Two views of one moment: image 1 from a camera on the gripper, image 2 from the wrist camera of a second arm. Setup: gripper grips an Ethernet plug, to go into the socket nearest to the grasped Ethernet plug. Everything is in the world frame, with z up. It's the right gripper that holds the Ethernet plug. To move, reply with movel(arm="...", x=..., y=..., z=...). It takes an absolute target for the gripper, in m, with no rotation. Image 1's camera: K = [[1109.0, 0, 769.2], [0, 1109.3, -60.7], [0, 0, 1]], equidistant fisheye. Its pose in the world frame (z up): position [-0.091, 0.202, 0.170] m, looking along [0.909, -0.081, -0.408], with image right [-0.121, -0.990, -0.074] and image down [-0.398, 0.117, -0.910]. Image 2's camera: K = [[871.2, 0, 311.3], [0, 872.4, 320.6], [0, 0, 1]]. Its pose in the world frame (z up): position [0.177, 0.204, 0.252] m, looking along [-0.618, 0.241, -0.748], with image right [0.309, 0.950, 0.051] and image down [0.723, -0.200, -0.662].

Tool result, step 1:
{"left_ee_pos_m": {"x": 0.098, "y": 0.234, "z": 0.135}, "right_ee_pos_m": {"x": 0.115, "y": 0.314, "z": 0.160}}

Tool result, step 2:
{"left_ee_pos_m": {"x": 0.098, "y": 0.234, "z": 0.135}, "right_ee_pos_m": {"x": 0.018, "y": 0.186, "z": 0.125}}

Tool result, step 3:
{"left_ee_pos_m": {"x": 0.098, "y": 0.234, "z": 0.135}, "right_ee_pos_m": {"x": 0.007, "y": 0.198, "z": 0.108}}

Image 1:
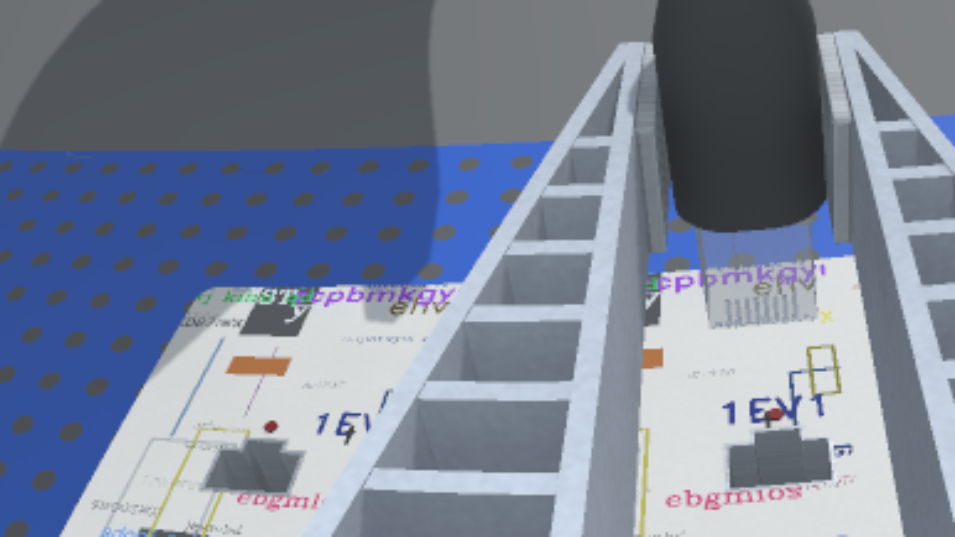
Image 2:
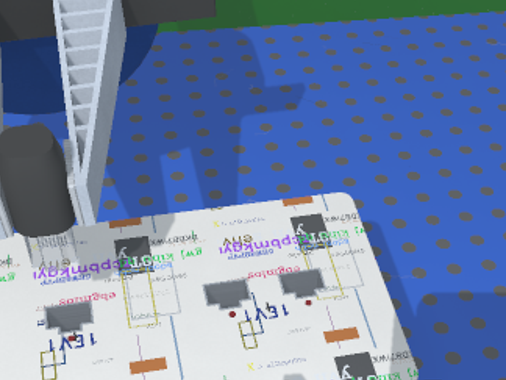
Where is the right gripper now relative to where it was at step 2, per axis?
{"x": -0.011, "y": 0.012, "z": -0.017}
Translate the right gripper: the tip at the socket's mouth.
movel(arm="right", x=0.005, y=0.198, z=0.083)
